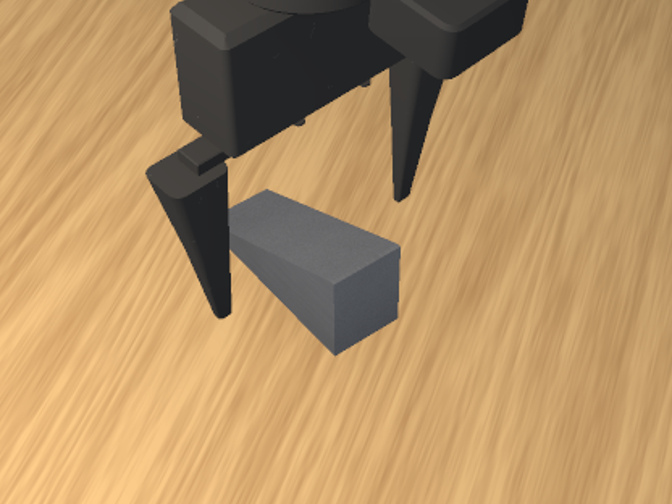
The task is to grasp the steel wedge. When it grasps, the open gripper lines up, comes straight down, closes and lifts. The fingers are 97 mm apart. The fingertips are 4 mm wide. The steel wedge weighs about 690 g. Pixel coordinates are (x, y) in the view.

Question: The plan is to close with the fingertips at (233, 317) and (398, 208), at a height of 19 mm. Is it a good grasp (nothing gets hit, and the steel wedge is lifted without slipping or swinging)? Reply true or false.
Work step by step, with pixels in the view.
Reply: Way in: clear.
The fingers overlap it by 15 mm from their tips.
Width at the pads: 35 mm
Once gripped, the pads press on it about 5° from head-on.
Weight: about 690 g
Center of mass: (317, 265), 2 mm horizontally from the middle of where it's gripped
The pads can hold that.
Answer: true
